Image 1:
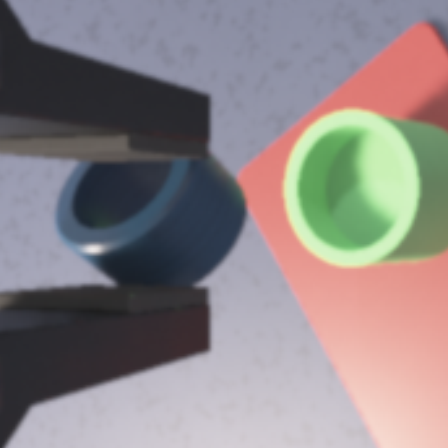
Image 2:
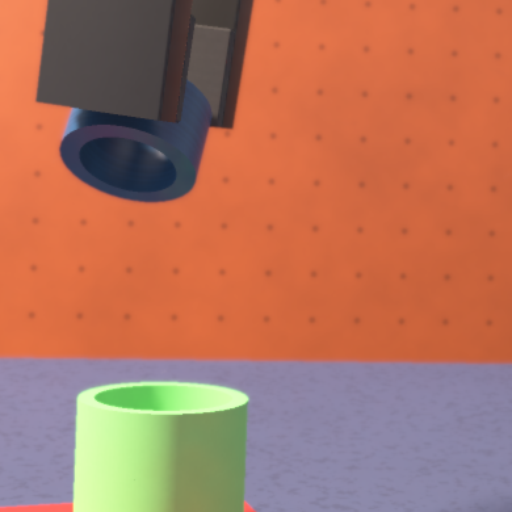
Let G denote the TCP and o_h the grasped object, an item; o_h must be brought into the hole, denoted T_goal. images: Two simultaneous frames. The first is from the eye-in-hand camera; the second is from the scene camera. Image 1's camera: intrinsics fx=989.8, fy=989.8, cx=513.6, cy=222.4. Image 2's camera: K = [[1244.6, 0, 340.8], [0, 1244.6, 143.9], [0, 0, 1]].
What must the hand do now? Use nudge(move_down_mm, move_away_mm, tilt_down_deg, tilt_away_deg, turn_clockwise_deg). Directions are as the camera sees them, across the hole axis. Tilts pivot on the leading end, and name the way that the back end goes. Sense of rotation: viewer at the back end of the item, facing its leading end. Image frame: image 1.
nudge(-8.7, -5.0, 33, -2, 0)
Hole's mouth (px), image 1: (349, 188)
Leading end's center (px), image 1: (179, 232)
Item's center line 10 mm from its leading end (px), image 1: (141, 197)
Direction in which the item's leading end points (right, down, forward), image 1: [0.34, 0.55, 0.77]
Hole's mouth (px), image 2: (163, 397)
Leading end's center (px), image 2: (127, 165)
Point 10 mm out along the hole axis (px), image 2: (165, 343)
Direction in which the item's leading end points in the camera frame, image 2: [-0.14, 0.82, -0.55]
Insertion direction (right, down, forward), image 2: [-0.03, 1.00, -0.02]
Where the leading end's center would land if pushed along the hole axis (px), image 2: (118, 403)
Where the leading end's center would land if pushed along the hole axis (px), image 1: (327, 230)
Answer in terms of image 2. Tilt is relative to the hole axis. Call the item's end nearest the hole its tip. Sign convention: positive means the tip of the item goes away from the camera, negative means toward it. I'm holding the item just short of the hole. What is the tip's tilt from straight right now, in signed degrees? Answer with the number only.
-31.6
